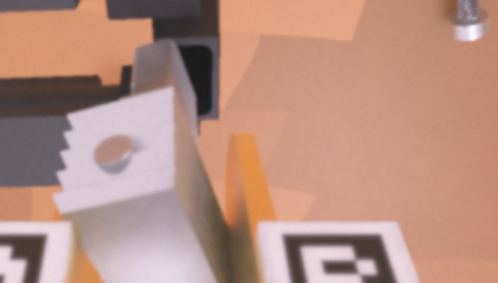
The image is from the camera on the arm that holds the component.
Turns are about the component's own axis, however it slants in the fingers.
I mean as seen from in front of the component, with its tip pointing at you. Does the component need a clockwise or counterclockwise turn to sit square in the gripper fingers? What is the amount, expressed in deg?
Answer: counterclockwise, 18°
